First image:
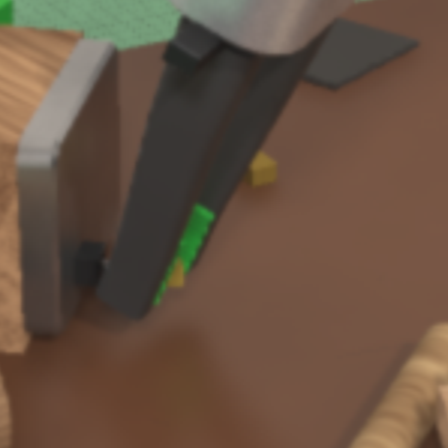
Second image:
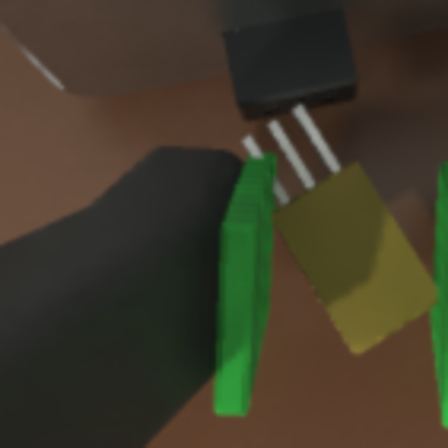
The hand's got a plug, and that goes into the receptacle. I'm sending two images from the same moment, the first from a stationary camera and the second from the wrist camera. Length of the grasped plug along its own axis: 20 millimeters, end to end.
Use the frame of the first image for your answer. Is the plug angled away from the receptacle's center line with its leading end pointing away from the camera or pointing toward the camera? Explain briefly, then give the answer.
If it were straight, the plug would be seen about 79° from end-on
It's seen about 97° from end-on
Its rear end leans 97 - 79 = 18° away from the camera, so its leading end points toward the camera
Final answer: toward
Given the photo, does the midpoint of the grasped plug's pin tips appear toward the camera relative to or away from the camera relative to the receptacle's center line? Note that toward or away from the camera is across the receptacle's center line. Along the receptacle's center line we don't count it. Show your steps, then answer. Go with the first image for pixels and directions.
The first image: leading end at (105, 272), receptacle at (102, 264)
The second image: leading end at (272, 125), receptacle at (299, 103)
Let g be the gap along the axis, d the offset away from the first image's camera, and s the offset downward in the first image
s ≈ 2.0 mm
In the first image it looks 0.8 mm out along the axis: 0.98 g + 0.2 d = 0.8
In the second image it looks -2.7 mm across the axis (right is positive): 0.87 d - 0.49 s = -2.7
Solving: g = 1.2 mm, d = -2.0 mm
Final answer: toward
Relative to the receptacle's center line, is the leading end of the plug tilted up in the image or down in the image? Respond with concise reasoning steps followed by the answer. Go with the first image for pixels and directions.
Leading end at (105, 272)
20 mm back along its center line: (179, 268)
If it were straight, that would be at (179, 279)
The difference has a component of 10.7 px up in the image
At about 3.77 px/mm, that's 10.7 / 3.77 = 2.8 mm
Its rear end leans asin(2.8 / 20) = 8° that way, so its leading end points down in the image
Final answer: down
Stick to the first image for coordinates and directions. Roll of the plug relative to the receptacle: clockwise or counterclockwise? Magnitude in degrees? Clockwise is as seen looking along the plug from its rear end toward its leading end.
0°
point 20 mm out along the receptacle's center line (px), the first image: (176, 271)
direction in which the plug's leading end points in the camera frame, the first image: [-0.98, 0.04, -0.18]
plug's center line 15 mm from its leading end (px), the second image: (364, 274)
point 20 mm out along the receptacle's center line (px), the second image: (347, 336)
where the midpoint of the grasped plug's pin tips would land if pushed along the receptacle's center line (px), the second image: (269, 111)
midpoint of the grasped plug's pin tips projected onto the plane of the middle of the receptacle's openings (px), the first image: (100, 272)
